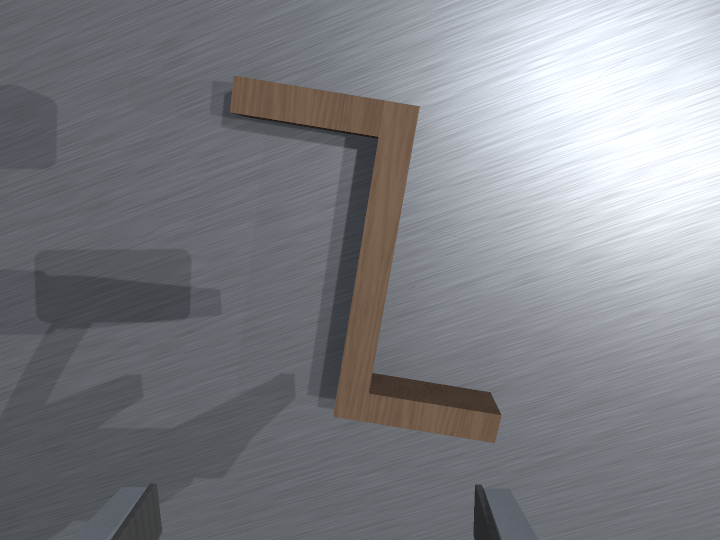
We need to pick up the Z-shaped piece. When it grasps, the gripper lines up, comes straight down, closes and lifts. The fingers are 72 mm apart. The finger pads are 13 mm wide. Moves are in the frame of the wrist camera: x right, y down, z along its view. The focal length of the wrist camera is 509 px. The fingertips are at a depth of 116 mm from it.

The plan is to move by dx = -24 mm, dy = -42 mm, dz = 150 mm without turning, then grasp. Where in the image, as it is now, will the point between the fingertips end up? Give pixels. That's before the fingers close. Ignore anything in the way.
(294, 293)

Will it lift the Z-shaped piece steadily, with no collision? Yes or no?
No
